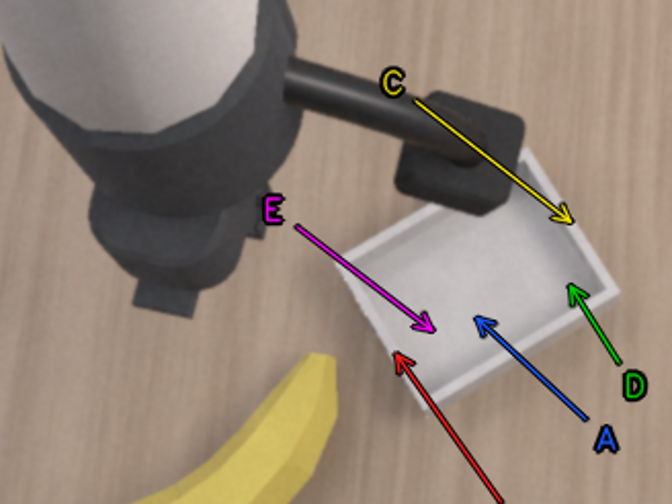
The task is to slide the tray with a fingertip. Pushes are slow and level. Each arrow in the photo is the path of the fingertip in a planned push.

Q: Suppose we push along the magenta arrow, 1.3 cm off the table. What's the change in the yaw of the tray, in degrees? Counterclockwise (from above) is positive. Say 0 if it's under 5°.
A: 33
